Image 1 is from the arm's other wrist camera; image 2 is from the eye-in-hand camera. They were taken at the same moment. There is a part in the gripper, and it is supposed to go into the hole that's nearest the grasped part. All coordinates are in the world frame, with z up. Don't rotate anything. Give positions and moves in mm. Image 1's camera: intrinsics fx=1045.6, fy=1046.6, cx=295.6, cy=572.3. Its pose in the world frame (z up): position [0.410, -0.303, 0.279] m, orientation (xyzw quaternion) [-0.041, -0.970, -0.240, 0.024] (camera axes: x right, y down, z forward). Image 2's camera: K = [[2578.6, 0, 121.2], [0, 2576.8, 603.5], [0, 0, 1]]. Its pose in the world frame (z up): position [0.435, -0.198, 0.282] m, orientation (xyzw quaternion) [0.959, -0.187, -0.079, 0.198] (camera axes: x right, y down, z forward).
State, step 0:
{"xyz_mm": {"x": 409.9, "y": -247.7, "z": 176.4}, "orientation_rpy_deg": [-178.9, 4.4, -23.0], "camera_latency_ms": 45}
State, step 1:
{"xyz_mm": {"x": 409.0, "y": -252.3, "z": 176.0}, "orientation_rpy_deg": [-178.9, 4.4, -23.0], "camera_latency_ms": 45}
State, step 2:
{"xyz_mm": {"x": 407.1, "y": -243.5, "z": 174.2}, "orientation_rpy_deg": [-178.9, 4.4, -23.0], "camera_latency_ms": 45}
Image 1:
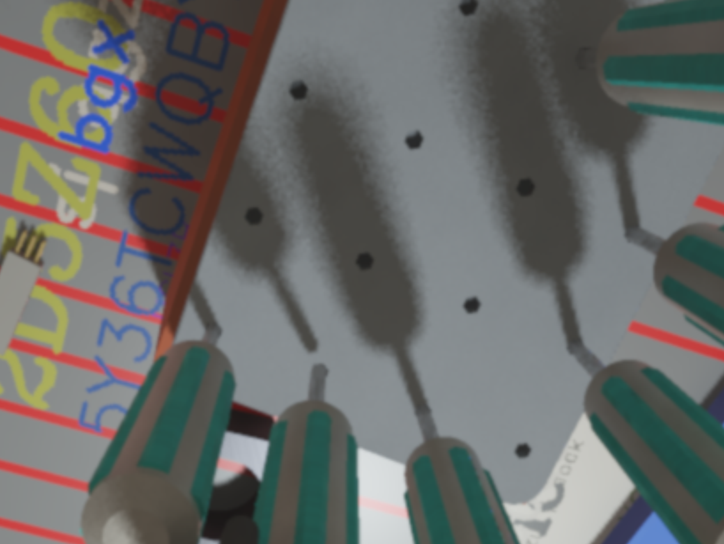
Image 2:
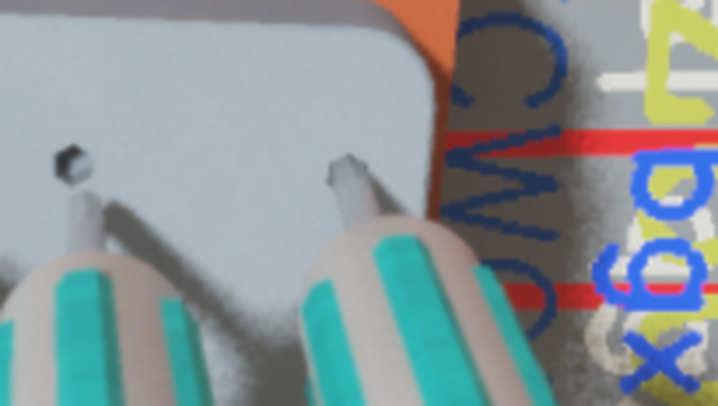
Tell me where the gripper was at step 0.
{"x": 409.9, "y": -247.7, "z": 176.4}
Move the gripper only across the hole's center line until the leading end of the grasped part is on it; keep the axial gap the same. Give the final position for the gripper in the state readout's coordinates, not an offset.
{"x": 406.9, "y": -241.5, "z": 174.3}
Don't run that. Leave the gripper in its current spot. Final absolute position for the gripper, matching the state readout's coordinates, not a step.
{"x": 407.1, "y": -243.5, "z": 174.2}
